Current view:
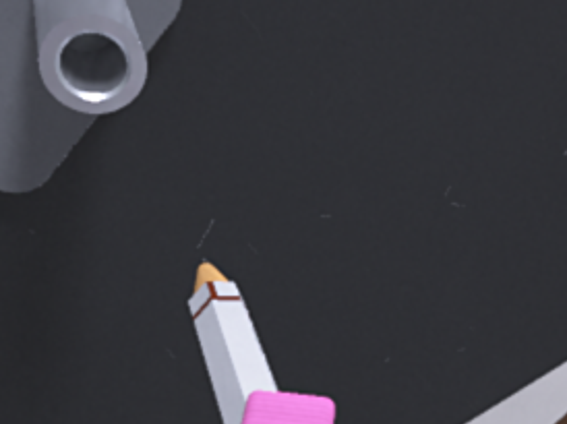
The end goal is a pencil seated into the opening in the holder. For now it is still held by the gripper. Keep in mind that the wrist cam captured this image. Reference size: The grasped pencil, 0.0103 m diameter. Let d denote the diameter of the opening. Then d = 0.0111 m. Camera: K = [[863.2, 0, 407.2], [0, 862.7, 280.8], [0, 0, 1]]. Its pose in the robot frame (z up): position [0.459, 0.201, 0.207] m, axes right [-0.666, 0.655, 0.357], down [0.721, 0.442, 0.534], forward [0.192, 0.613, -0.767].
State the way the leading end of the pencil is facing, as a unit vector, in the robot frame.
[0.00, 0.00, -1.00]
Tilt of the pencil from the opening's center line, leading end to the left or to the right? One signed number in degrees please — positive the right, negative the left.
0.0
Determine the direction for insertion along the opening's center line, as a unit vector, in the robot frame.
[0.00, 0.00, -1.00]
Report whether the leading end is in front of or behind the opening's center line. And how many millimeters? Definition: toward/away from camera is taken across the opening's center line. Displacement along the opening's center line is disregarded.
Behind, 40.5 mm
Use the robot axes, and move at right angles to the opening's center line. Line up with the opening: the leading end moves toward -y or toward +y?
-y
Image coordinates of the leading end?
[202, 260]
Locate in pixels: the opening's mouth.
[94, 65]
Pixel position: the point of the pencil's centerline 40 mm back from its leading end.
[245, 386]
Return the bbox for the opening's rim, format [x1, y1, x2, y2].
[59, 33, 127, 95]
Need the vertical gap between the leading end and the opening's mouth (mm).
6.4 mm
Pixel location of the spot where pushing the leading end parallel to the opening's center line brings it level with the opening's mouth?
[196, 244]
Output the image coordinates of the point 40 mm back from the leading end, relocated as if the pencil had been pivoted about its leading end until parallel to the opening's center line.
[245, 386]
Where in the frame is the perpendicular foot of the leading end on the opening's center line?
[97, 78]
